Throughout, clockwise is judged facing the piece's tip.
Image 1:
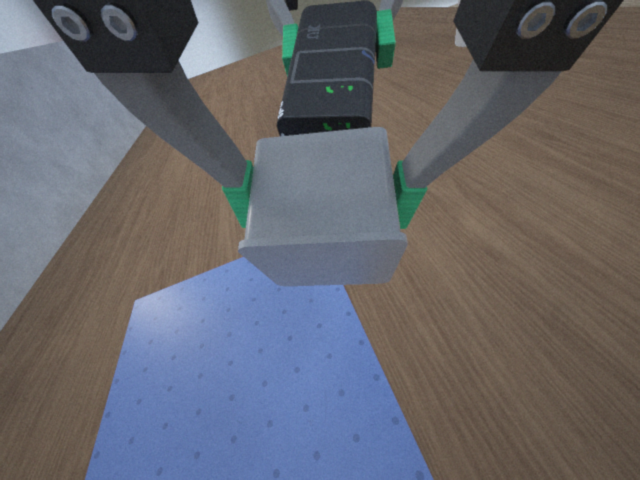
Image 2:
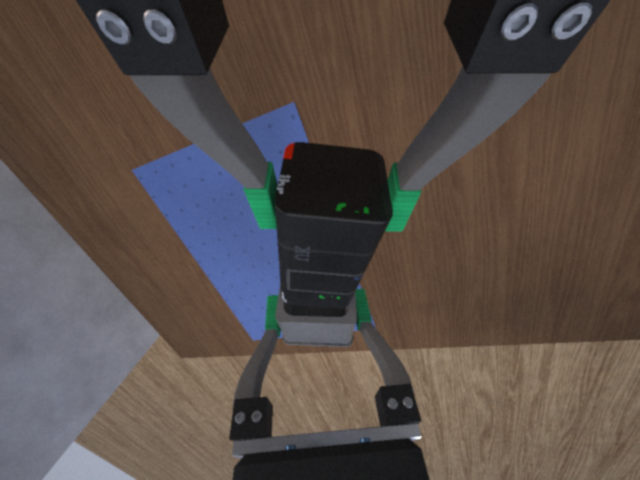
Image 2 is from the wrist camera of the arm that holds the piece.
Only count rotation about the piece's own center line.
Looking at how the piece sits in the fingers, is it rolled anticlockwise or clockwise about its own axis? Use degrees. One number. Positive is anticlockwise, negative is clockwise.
0
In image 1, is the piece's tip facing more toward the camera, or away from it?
Toward
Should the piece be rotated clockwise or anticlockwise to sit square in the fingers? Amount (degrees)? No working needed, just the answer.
0°
